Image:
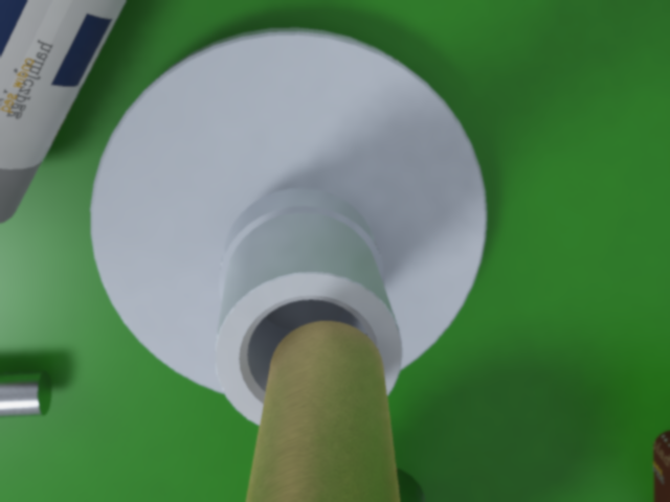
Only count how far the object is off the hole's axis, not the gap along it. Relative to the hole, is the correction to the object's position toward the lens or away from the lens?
Toward the lens

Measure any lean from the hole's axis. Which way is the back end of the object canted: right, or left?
It's canted left.

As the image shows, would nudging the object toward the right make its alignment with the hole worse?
Yes

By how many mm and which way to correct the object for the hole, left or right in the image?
3.9 mm left

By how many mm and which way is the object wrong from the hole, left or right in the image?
3.9 mm right

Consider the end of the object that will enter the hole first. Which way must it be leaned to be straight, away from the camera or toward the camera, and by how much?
Toward the camera, 2°

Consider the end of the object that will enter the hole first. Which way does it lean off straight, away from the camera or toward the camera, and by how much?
Away from the camera, 2°

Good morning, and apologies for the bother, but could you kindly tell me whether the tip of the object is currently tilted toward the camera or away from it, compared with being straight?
Away
